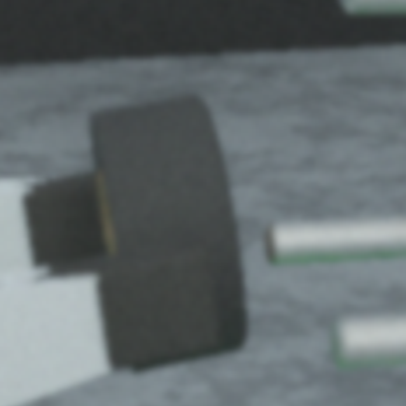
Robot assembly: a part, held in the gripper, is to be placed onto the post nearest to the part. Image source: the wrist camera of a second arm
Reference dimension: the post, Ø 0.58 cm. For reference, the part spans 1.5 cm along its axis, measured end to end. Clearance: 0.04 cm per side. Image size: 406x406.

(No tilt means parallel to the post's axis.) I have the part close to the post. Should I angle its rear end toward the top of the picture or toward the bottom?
Top
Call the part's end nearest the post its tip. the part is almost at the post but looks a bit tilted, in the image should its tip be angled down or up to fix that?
its tip should be angled down.
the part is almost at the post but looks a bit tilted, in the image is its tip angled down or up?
its tip is angled up.
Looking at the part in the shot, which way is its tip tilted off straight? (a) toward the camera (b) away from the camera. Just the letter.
a
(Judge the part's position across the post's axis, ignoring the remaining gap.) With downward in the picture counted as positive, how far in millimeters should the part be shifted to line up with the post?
+3 mm
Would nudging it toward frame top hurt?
Yes
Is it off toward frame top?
Yes
